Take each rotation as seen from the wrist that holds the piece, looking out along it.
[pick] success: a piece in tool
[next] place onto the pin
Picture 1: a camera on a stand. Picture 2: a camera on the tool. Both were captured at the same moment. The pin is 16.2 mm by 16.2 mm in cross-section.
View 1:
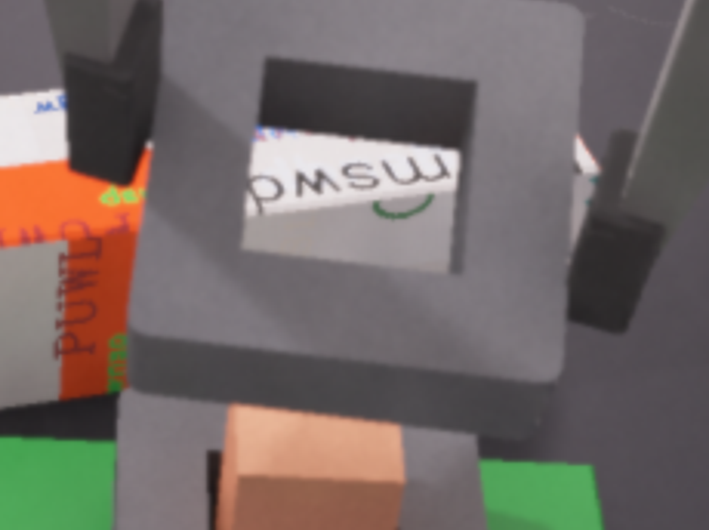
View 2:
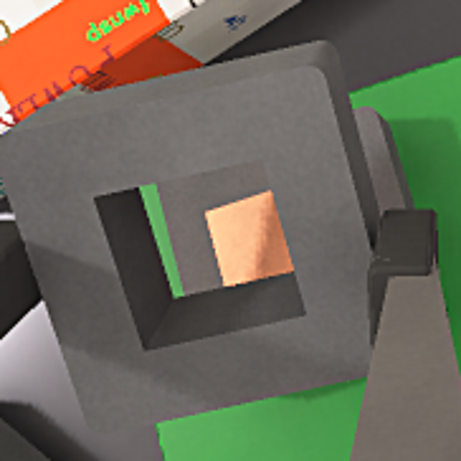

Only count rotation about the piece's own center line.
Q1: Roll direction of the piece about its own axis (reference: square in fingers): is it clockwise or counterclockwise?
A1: Counterclockwise

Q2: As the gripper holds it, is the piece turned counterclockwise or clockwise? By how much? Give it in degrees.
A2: Counterclockwise, 11°
